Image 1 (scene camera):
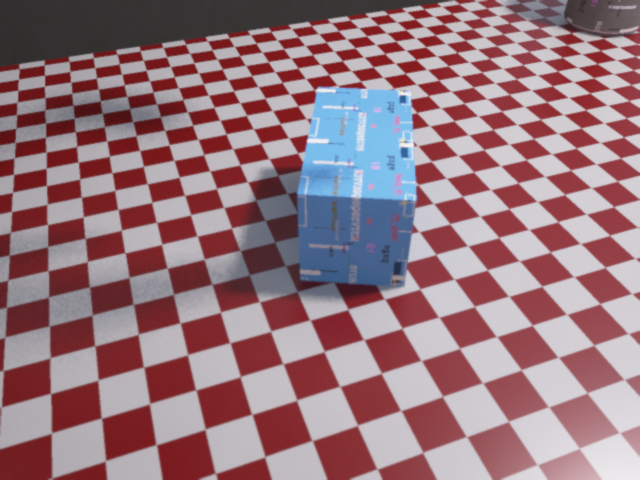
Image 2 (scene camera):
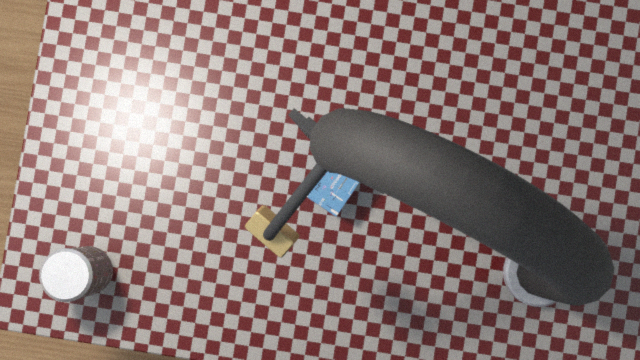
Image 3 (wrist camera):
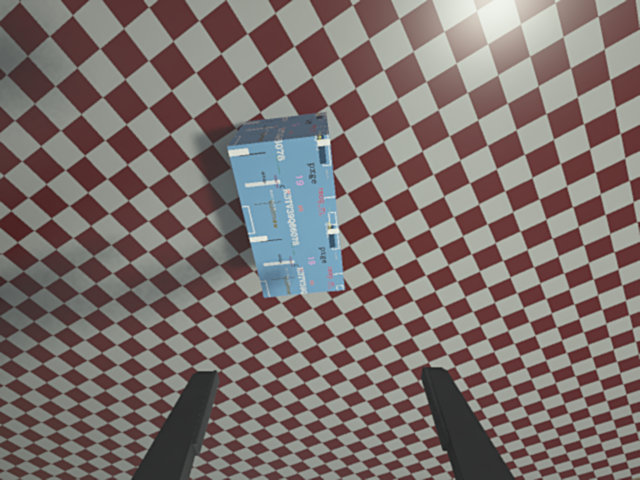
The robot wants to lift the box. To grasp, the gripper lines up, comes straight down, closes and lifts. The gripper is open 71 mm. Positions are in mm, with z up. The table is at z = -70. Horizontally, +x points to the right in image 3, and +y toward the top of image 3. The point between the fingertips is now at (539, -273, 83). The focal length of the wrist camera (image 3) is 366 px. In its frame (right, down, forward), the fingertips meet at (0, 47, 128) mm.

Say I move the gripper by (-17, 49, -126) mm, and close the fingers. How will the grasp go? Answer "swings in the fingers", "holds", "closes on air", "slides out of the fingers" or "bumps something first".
holds

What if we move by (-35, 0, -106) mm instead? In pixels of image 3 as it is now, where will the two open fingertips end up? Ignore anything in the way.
(199, 229) and (317, 227)

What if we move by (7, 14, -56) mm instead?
(256, 254) and (409, 252)

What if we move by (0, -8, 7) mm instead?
(217, 406) and (423, 402)

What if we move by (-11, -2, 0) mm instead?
(186, 379) and (388, 375)

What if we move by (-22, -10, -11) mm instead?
(170, 370) and (353, 366)

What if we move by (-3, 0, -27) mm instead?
(225, 321) and (397, 319)

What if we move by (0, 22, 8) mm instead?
(202, 346) and (438, 343)
